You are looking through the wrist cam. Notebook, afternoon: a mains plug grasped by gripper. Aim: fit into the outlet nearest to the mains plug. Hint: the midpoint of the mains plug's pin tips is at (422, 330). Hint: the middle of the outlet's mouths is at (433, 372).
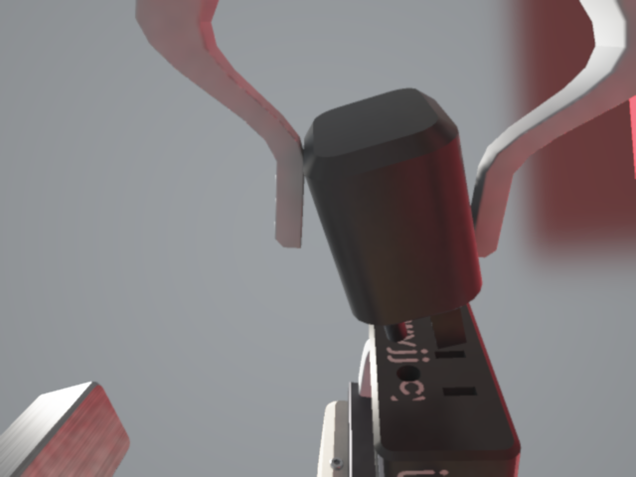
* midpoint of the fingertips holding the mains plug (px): (383, 248)
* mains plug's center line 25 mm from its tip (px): (400, 242)
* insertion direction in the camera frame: [0.10, 0.89, 0.45]
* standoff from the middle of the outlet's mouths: 13.3 mm
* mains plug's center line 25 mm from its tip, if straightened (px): (421, 234)
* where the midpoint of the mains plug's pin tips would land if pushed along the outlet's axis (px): (423, 374)
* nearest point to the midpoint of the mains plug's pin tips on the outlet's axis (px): (433, 329)

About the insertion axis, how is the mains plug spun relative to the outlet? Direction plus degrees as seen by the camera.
CCW 4°

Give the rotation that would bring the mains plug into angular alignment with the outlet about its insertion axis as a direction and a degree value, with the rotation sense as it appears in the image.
clockwise 4 deg

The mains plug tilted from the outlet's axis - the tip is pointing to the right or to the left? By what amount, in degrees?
right, 10°

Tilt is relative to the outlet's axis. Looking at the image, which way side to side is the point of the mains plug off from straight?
Right

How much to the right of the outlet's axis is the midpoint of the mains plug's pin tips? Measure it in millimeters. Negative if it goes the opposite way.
-2.4

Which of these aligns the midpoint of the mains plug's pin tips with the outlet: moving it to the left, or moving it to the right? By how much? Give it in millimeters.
right, 2.4 mm

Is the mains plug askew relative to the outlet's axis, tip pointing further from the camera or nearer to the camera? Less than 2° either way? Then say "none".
further

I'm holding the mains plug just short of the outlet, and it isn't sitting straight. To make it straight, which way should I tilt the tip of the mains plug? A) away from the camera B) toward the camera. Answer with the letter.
B

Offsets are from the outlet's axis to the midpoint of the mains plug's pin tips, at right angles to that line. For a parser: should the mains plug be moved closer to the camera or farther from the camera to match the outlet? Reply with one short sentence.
It should be moved farther from the camera.
